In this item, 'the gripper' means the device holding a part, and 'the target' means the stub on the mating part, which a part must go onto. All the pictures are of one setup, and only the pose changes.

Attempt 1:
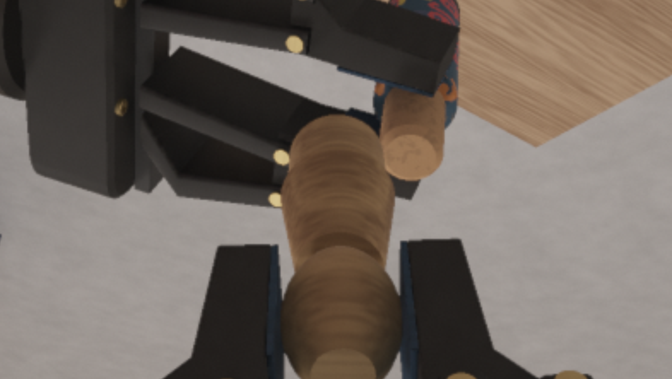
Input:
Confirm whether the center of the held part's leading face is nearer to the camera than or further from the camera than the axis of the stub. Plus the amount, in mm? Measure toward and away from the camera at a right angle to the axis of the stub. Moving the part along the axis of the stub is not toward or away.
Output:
12.2 mm nearer
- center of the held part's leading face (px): x=336, y=159

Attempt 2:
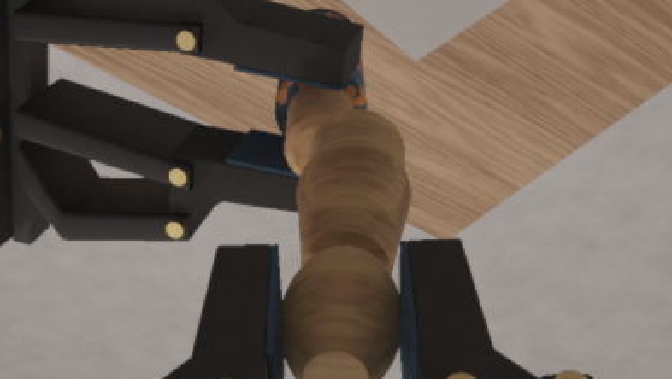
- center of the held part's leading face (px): x=357, y=153

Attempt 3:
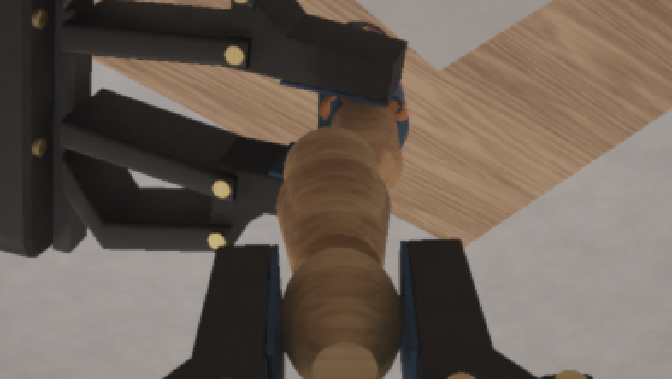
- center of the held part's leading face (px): x=331, y=171

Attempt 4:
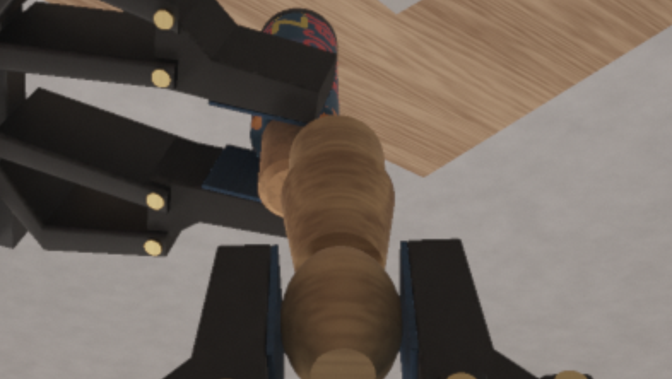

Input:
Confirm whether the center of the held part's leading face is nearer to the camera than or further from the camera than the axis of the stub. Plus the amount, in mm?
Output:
10.3 mm nearer
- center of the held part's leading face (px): x=336, y=159

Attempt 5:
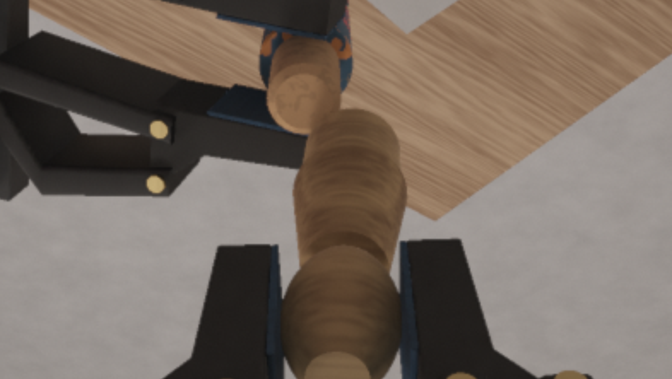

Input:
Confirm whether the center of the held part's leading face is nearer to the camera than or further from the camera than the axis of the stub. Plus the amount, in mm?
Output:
11.7 mm further
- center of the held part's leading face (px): x=352, y=152

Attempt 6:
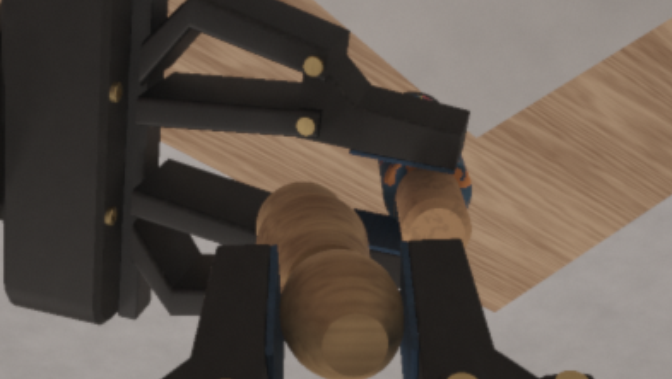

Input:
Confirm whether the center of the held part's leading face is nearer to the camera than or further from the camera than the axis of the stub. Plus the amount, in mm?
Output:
6.4 mm nearer
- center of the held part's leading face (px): x=302, y=227

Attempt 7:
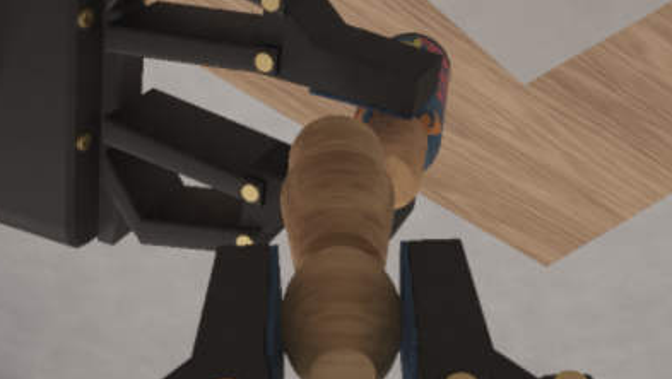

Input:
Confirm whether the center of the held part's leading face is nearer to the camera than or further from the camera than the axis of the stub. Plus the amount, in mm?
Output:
2.4 mm nearer
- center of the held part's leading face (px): x=336, y=159

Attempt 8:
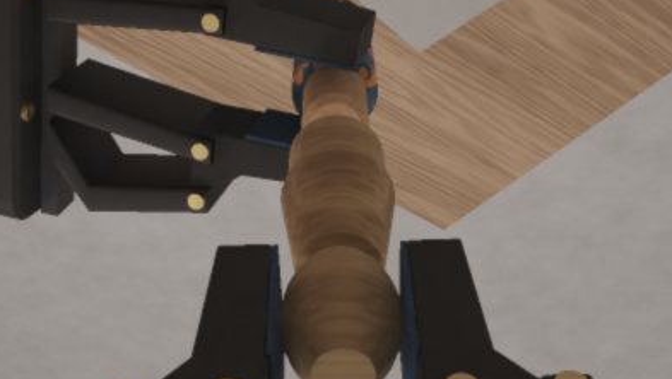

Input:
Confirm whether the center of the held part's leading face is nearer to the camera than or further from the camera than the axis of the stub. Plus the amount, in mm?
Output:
0.0 mm
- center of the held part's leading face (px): x=336, y=159
